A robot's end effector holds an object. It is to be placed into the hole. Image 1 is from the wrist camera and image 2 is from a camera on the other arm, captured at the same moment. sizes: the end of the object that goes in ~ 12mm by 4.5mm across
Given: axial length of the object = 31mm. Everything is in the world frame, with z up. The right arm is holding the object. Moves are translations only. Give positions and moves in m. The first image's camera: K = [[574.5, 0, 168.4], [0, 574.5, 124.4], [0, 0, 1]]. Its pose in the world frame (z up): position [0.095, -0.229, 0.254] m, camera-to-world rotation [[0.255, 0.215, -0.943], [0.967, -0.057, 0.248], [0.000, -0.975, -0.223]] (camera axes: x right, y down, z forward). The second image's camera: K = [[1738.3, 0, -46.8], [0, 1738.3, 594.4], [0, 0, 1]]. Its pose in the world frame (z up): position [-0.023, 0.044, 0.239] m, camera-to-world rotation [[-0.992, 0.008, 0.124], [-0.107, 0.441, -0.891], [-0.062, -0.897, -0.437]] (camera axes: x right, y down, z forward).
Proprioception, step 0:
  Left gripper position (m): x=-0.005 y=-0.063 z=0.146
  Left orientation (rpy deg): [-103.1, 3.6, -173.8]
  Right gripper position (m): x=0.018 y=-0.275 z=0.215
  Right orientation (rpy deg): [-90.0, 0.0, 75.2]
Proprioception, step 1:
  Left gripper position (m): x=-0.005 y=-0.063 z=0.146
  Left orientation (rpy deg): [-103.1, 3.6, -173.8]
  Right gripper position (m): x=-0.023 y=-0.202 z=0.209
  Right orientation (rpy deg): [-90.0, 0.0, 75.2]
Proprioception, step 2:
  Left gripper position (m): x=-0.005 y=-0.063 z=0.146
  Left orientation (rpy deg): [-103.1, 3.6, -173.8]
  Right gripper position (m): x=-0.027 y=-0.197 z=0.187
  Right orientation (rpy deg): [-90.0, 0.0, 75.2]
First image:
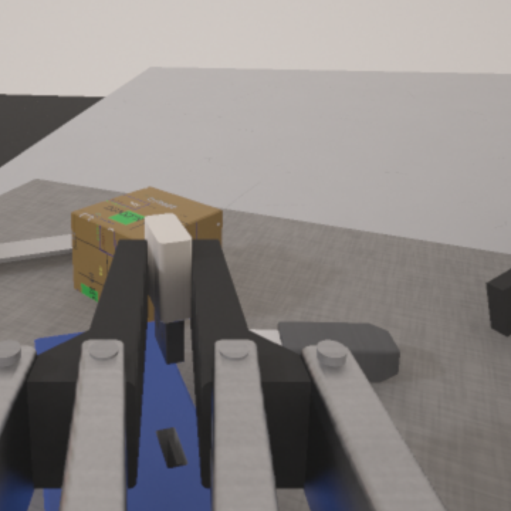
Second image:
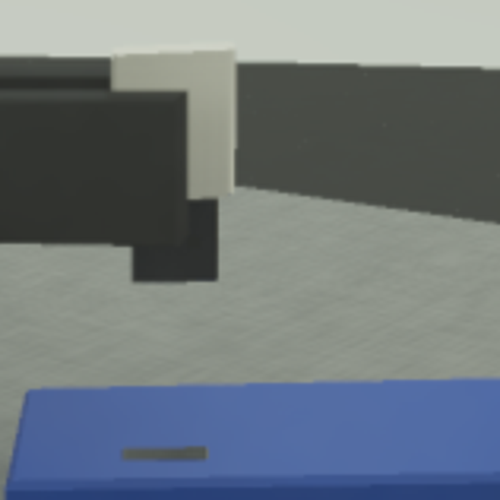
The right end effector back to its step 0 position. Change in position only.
x=0.045 y=-0.078 z=0.028
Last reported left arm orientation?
[-103.1, 3.6, -173.8]
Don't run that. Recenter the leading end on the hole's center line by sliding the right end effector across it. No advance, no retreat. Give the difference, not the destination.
x=0.002 y=0.000 z=0.000
